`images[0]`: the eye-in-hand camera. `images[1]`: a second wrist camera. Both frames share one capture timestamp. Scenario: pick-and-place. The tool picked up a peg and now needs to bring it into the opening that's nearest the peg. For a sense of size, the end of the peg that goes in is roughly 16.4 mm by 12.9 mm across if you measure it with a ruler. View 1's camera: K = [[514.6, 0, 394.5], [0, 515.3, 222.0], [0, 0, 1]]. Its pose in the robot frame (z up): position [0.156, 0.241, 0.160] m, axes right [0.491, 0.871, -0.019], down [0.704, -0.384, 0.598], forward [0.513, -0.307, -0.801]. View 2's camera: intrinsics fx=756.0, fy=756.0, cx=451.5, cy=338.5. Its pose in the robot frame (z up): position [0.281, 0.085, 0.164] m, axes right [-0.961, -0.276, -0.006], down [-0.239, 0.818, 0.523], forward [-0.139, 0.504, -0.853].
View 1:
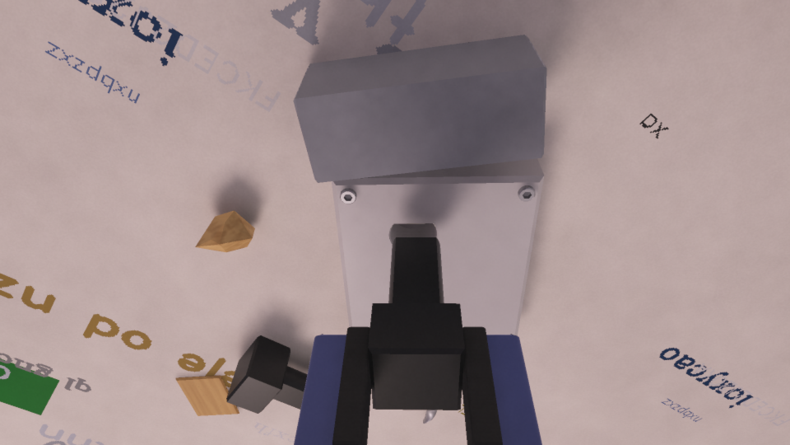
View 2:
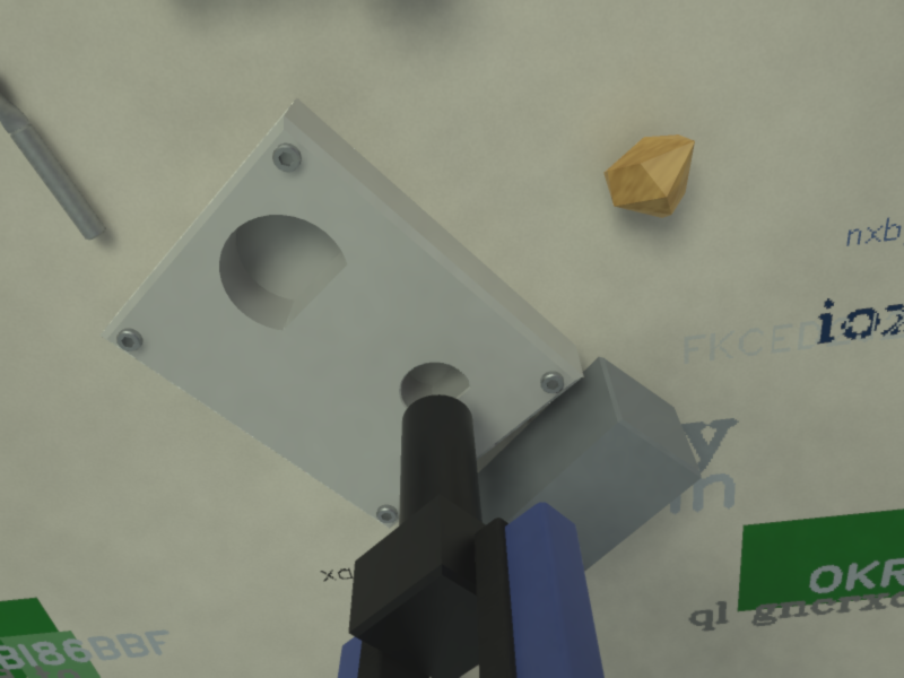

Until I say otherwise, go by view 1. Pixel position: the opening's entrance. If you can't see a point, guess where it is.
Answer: (413, 235)
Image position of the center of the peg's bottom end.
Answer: (416, 248)
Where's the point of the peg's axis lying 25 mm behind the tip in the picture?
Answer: (416, 298)
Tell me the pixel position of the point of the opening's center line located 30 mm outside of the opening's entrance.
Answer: (414, 295)
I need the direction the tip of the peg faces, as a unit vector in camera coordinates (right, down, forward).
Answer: [0.03, -0.56, 0.83]
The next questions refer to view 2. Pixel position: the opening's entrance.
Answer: (435, 392)
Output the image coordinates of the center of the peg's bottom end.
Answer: (437, 423)
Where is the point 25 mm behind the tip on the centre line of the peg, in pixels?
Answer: (440, 501)
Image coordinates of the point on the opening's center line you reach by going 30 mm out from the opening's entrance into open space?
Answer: (431, 477)
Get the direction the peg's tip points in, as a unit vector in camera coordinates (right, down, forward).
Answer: [-0.04, -0.54, 0.84]
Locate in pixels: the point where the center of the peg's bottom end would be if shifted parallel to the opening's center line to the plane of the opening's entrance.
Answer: (438, 398)
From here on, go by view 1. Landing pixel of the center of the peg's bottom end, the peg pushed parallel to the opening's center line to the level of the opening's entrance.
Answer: (415, 231)
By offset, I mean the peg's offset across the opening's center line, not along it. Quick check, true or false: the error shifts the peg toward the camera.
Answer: True
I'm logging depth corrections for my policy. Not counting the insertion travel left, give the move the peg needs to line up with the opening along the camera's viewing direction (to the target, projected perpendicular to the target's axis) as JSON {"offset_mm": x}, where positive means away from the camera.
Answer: {"offset_mm": 2}
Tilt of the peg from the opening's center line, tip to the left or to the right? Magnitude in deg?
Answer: 1° right
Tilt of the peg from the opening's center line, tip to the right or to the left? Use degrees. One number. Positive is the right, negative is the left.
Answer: 1
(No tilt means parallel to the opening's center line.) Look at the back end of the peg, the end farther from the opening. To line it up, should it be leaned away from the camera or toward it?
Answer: Away
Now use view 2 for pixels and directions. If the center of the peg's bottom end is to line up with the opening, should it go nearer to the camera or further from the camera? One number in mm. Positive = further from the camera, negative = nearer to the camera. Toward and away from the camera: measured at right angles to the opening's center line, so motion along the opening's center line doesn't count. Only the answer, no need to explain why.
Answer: -2
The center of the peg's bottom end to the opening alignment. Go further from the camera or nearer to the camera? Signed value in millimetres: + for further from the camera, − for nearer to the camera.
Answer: -2
